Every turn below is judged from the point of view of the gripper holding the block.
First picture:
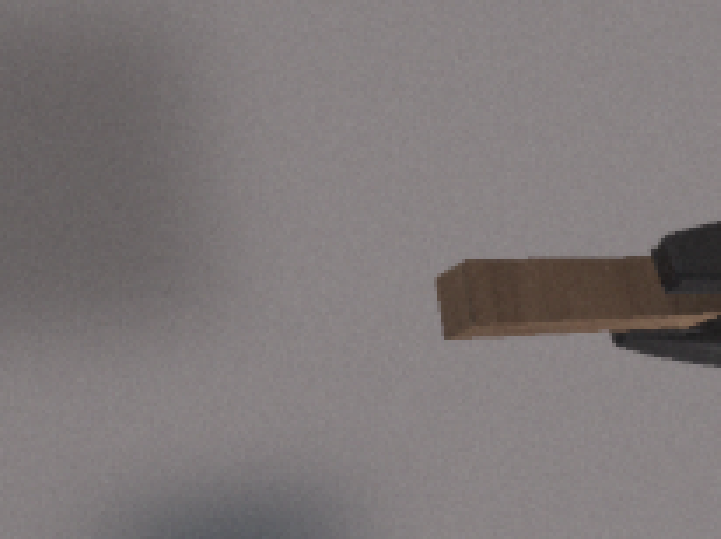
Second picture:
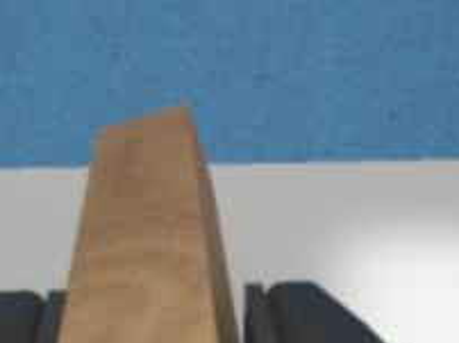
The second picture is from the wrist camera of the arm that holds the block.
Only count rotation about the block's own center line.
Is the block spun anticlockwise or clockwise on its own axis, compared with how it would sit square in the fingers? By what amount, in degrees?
16.8° anticlockwise
